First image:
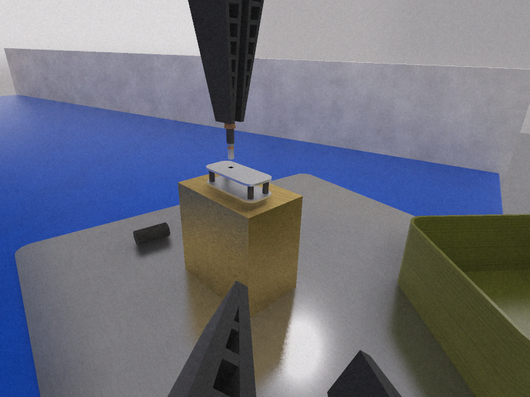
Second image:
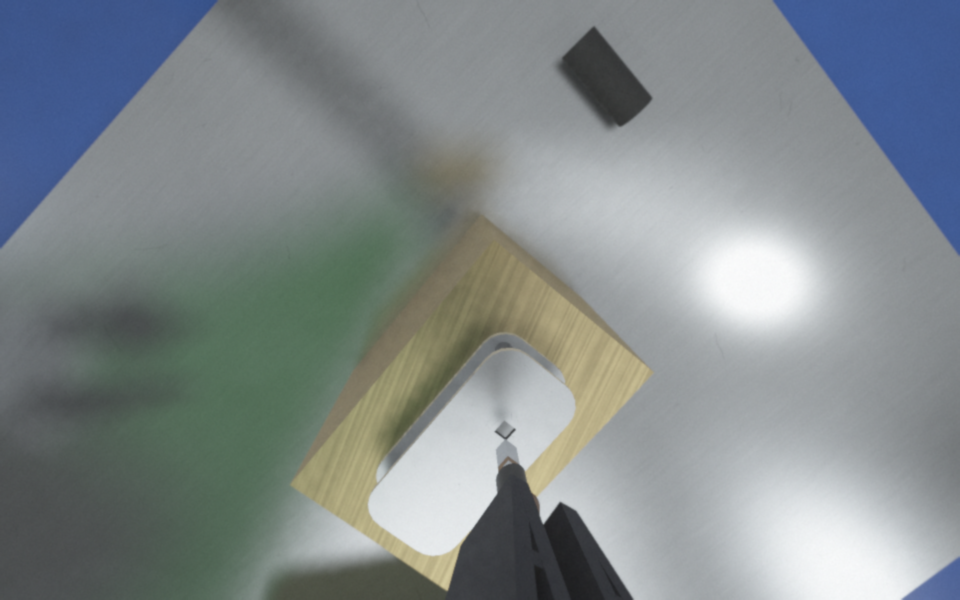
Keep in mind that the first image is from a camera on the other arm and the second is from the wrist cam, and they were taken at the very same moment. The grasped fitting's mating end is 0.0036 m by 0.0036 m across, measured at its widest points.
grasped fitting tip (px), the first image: (231, 158)
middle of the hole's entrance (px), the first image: (230, 167)
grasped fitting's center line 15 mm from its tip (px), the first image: (230, 141)
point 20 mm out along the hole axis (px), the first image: (230, 144)
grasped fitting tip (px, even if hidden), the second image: (505, 447)
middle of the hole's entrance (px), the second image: (505, 430)
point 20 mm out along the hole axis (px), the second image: (512, 473)
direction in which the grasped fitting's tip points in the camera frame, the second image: [-0.03, -0.21, 0.98]
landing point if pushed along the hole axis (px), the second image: (503, 432)
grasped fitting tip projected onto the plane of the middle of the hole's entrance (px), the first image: (231, 167)
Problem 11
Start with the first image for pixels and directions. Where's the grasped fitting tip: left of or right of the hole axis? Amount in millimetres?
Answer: 0.3 mm right
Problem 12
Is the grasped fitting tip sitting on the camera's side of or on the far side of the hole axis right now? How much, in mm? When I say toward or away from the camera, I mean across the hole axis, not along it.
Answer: 0.5 mm to the camera's side
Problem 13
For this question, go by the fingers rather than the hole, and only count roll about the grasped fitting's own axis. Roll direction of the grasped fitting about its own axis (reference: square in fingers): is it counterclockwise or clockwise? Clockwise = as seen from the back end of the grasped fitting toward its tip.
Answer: clockwise
